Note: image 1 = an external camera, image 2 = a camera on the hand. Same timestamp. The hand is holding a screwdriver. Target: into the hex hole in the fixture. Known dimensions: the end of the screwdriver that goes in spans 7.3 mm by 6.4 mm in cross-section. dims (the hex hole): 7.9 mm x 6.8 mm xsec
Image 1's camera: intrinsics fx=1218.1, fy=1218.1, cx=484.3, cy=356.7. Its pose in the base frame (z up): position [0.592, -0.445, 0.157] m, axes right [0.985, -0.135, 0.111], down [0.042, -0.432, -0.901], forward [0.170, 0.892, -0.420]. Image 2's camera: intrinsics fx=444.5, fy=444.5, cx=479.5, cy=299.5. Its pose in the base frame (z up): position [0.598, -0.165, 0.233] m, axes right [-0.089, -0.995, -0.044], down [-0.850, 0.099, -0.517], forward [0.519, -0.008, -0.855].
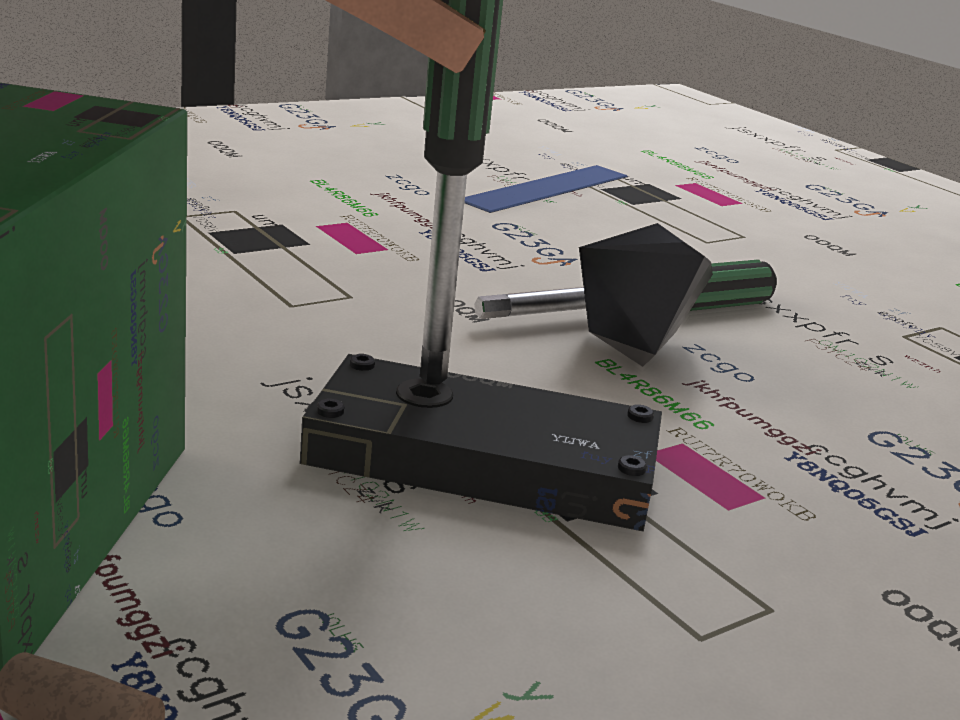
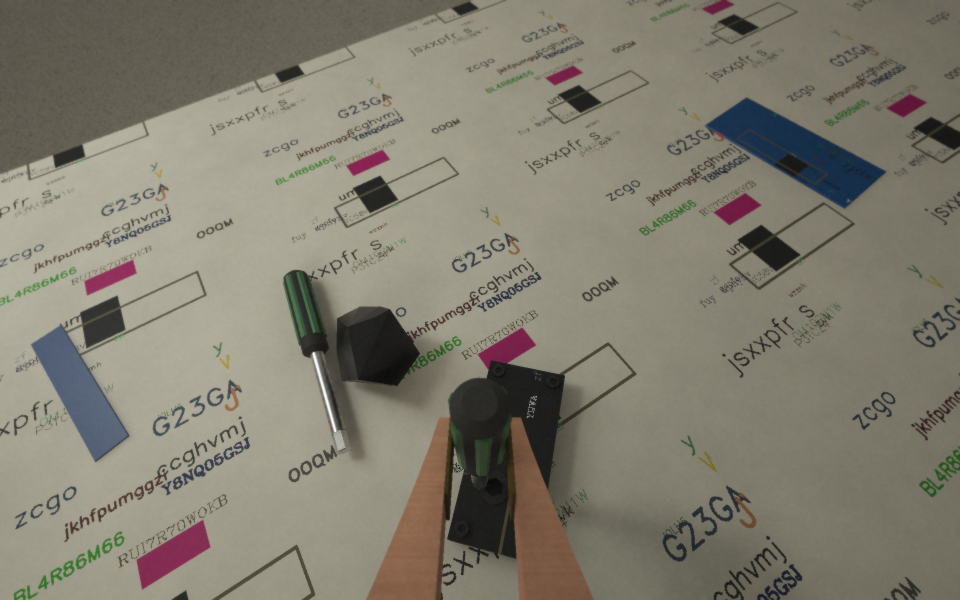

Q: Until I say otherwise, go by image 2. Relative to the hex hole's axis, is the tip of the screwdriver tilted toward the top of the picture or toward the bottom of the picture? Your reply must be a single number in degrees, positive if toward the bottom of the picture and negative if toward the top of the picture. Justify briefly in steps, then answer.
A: Tip at (479, 482)
50 mm back along its center line: (479, 460)
If it were straight, that would be at (473, 459)
The difference has a component of 1.8 px toward the bottom of the picture
At about 2.87 px/mm, that's 1.8 / 2.87 = 0.6 mm
Its tail end leans asin(0.6 / 50) = 1° that way, so its tip points toward the top of the picture
=> -1
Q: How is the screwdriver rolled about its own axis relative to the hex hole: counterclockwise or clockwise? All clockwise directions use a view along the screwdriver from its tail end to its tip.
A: Counterclockwise
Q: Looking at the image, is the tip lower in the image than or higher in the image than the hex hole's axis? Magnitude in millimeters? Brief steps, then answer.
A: Tip at (479, 482), hex hole at (494, 487)
Gap along the axis ≈ 0.3 mm
Pushed straight in, it lands at (479, 482)
Its miss has a component of 5.1 px toward the top of the picture
Scale that way ≈ 2.34 px/mm
Offset = 5.1 / 2.34 = 2.2 mm
=> Higher, 2.2 mm
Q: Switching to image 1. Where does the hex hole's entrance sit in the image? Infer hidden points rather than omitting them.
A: (425, 390)
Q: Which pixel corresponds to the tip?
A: (433, 378)
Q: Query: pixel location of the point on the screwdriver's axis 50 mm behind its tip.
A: (449, 201)
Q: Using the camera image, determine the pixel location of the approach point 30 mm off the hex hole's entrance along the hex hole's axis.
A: (435, 283)
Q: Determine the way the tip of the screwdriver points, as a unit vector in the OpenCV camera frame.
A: [-0.10, 0.88, 0.46]
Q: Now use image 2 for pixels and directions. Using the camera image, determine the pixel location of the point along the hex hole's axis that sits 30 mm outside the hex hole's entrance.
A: (493, 475)
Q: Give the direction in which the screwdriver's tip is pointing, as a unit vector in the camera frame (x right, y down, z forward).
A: [0.00, 0.51, 0.86]
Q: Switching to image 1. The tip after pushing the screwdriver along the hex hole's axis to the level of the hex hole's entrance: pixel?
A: (433, 379)
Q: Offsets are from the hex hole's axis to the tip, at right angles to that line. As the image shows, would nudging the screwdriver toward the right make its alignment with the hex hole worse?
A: Yes
